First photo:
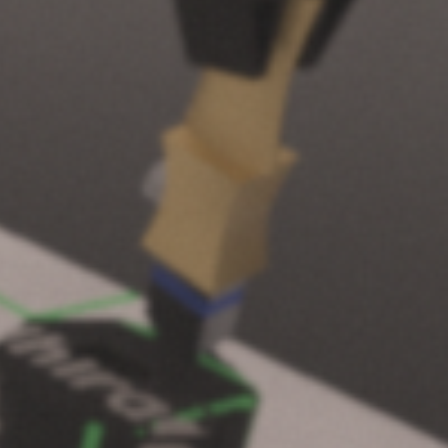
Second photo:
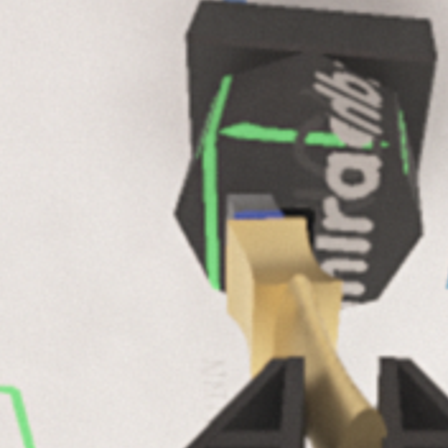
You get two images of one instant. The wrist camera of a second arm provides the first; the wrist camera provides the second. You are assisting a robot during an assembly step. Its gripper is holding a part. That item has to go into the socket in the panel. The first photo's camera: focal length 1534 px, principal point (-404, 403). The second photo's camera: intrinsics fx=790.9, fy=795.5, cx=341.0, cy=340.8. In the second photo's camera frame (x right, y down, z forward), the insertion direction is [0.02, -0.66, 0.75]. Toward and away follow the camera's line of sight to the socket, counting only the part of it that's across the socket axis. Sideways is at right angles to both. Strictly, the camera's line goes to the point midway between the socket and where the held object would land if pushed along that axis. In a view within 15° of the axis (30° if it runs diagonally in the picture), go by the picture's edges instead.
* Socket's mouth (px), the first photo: (114, 358)
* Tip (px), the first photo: (180, 348)
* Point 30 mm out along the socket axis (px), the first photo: (151, 197)
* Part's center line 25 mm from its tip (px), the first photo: (207, 237)
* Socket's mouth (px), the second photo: (291, 239)
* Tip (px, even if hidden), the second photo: (242, 216)
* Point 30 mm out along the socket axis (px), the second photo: (280, 345)
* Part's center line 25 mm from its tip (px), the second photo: (269, 277)
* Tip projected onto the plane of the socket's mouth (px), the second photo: (244, 207)
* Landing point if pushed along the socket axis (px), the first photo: (176, 364)
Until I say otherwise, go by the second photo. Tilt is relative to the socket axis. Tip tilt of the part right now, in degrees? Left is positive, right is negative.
+14°
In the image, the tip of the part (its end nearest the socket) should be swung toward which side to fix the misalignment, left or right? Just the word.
right
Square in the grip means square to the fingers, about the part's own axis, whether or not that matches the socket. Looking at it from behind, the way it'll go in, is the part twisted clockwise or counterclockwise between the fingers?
clockwise
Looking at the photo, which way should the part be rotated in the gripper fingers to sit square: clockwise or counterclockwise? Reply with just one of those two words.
counterclockwise
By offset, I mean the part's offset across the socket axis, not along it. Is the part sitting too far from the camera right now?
No
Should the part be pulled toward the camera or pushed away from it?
pushed
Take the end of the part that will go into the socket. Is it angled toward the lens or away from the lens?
Away from the lens
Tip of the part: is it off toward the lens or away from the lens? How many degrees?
Away from the lens, 13°
